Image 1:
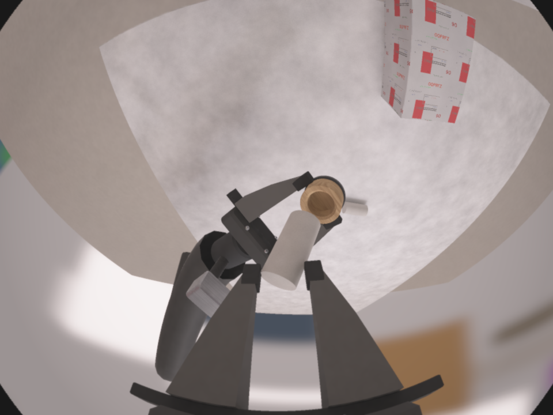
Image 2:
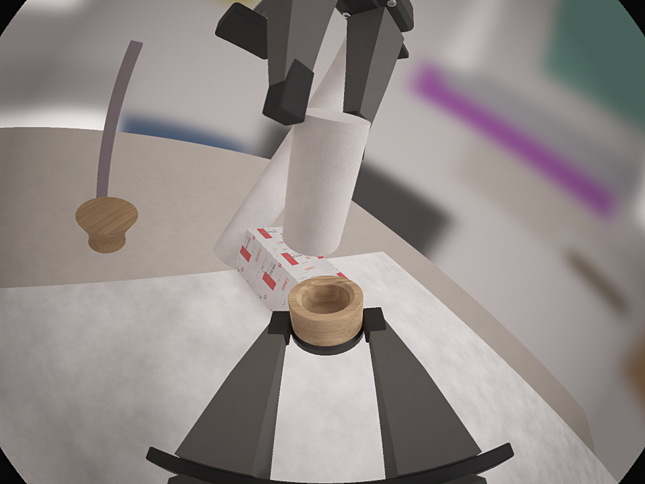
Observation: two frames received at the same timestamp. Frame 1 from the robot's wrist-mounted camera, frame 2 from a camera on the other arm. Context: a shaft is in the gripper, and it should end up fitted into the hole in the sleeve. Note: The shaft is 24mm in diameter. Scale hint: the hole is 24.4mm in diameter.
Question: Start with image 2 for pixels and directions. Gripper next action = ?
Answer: Swing the shaft's back end 12.1° to the left and 16.2° away from the viewer, pivoting on its leading end. Move the shaft 4.4 mm to the right and 2.7 mm away from the viewer. Then slide it straight in.
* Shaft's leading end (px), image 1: (304, 221)
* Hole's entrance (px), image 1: (320, 205)
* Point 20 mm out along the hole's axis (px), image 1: (315, 216)
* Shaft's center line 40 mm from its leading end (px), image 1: (283, 268)
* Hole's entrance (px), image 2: (325, 294)
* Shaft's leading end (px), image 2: (311, 236)
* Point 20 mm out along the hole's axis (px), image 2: (322, 258)
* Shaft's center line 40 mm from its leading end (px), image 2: (328, 141)
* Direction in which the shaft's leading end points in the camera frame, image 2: [-0.17, 0.77, 0.62]
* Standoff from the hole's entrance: 31.9 mm
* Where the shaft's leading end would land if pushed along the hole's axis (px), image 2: (316, 299)
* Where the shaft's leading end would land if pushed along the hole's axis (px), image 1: (314, 203)
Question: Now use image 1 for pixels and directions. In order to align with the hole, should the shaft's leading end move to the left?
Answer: No
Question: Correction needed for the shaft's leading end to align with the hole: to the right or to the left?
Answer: Right
